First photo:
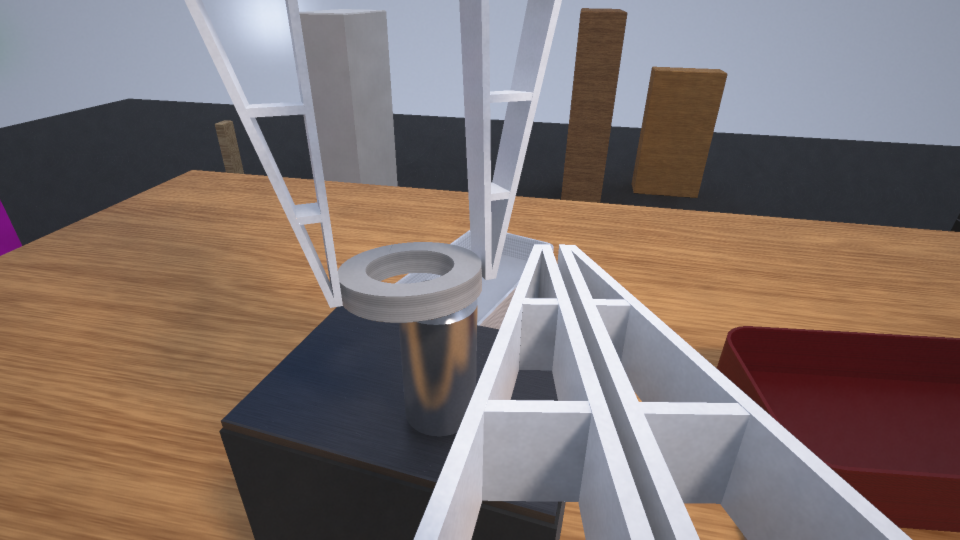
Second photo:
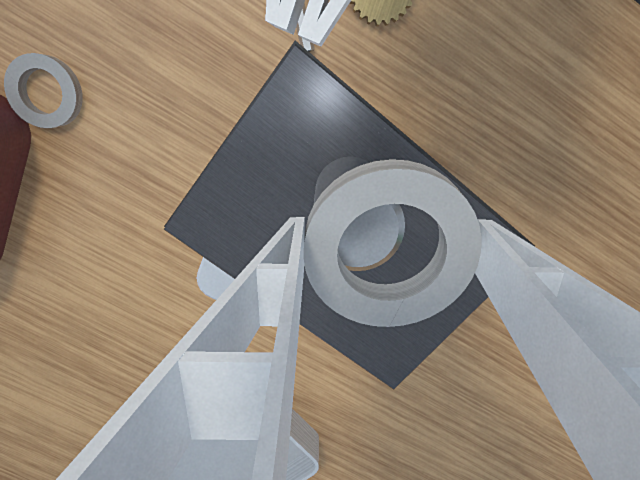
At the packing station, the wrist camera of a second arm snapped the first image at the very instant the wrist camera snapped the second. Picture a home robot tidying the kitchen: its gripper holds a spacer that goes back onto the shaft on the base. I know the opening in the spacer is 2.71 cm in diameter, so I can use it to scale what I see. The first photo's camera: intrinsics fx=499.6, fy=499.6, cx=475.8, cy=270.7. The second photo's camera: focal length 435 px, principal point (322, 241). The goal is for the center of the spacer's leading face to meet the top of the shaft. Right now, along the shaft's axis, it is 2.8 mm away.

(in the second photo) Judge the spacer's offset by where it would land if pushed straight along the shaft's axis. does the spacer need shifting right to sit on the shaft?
no
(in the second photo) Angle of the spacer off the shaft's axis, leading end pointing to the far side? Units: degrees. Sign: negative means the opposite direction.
-7
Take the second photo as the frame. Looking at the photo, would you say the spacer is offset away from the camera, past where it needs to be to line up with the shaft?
Yes
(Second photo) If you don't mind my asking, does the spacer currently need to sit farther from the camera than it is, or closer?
closer
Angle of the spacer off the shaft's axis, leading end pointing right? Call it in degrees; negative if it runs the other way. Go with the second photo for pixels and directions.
2
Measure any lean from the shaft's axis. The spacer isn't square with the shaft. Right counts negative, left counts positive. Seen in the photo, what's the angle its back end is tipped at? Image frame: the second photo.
2°
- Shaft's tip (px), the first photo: (437, 296)
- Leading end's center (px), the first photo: (412, 289)
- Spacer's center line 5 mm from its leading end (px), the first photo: (411, 275)
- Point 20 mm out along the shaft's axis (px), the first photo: (436, 239)
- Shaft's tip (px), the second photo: (358, 230)
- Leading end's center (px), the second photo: (387, 240)
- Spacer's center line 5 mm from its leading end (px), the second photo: (390, 249)
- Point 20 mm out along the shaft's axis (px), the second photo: (364, 256)
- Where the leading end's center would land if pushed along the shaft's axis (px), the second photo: (386, 237)
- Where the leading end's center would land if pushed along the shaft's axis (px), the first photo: (412, 297)
